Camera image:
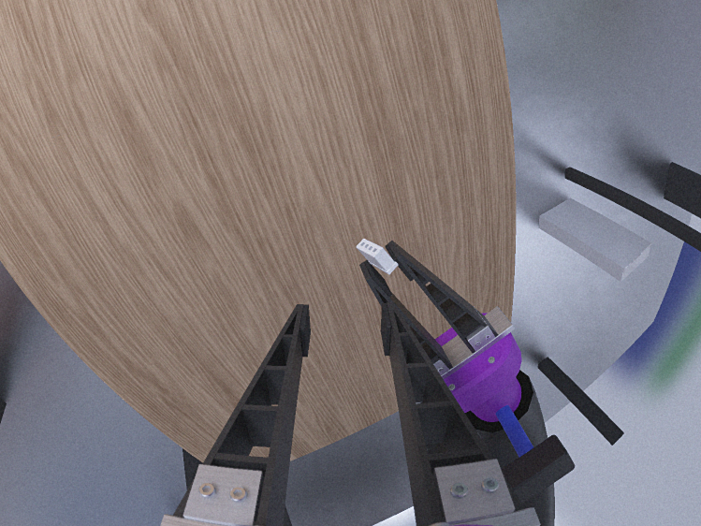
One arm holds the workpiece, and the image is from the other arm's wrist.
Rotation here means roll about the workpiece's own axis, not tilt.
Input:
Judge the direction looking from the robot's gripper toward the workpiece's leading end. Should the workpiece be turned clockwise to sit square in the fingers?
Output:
no

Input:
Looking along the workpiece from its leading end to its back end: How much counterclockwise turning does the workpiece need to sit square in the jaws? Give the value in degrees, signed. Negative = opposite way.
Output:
-19

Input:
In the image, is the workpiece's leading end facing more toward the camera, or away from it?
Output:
toward

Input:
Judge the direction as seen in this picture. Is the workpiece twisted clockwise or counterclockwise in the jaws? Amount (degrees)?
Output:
19° counterclockwise
